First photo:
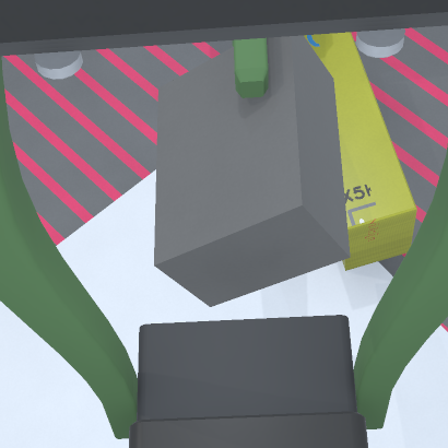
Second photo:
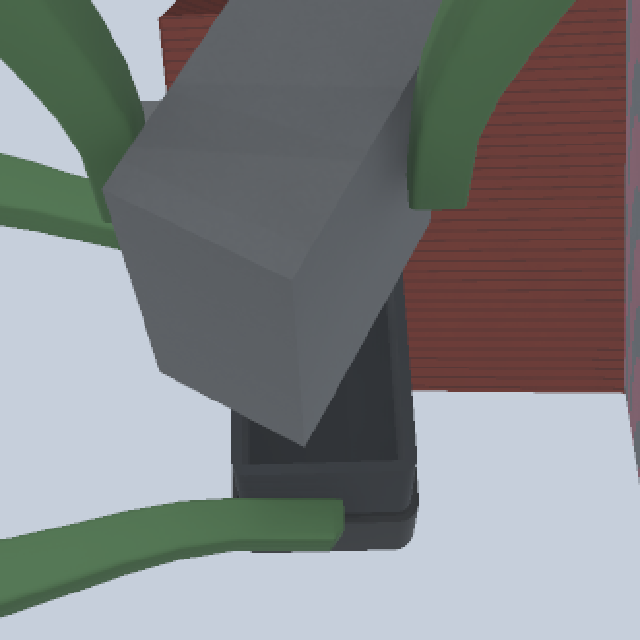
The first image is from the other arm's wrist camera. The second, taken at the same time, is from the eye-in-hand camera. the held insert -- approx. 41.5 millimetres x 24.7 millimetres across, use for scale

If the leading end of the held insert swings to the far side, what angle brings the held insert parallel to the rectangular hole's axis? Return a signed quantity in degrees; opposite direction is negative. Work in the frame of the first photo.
0
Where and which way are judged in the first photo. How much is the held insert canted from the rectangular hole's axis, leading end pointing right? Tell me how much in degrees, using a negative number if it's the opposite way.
0
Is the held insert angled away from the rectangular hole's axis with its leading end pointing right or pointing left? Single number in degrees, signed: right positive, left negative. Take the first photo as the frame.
0
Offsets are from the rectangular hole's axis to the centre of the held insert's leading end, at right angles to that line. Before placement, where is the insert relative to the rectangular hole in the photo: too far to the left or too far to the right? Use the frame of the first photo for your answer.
It's too far to the right.
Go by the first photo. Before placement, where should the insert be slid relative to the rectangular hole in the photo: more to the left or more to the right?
It should be slid more to the left.
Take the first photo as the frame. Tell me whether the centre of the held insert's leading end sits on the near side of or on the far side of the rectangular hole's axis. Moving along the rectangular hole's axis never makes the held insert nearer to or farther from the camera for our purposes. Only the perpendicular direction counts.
Near side
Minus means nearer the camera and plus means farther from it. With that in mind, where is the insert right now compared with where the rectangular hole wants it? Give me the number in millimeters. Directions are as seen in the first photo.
-3.1 mm
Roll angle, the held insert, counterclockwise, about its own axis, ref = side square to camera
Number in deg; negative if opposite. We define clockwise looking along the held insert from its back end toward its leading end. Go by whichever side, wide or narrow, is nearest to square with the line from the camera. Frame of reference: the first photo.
-31
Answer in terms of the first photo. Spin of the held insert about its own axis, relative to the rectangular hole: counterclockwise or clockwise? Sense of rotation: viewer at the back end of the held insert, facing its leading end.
Clockwise
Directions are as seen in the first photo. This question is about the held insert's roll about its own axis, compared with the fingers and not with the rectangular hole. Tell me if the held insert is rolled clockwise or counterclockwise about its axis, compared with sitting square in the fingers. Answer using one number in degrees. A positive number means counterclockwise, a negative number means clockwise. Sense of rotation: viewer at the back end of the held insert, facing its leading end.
-30
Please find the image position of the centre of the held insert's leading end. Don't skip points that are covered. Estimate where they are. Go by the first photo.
(251, 261)
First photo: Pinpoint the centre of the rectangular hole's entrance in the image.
(244, 350)
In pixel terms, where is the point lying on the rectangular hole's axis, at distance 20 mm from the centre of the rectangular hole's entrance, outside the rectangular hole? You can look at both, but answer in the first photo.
(242, 279)
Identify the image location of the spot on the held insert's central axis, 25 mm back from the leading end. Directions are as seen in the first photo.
(248, 179)
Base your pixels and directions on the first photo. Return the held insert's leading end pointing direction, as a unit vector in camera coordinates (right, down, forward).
[0.01, 0.92, -0.40]
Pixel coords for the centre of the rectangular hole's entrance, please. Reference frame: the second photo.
(318, 338)
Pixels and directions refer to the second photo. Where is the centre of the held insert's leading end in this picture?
(297, 295)
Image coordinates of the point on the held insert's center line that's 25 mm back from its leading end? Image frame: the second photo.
(292, 221)
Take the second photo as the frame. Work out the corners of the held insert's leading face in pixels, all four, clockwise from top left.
(290, 159), (429, 222), (304, 447), (159, 372)
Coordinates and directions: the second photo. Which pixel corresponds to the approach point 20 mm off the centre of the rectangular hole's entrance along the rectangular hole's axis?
(317, 288)
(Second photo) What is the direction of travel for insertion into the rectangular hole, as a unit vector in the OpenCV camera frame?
[0.07, 0.48, 0.87]
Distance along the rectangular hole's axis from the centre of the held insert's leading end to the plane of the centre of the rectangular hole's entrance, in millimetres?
23.0 mm
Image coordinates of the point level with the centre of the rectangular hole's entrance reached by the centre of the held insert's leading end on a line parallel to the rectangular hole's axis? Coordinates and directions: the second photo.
(300, 352)
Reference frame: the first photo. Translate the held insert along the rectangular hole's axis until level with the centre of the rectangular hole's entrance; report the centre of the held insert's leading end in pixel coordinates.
(254, 344)
